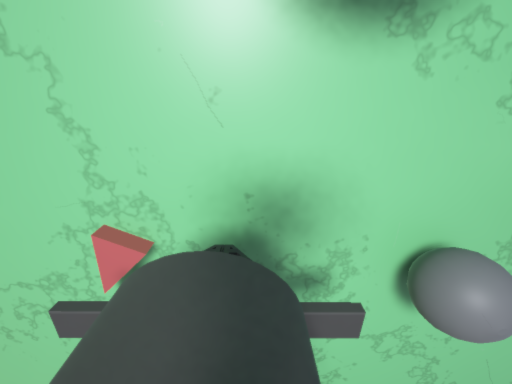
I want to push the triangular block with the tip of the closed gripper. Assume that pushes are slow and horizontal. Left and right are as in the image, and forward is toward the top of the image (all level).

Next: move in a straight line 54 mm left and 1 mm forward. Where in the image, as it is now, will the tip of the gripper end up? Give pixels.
[135, 251]

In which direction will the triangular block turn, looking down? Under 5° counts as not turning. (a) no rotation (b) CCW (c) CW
b
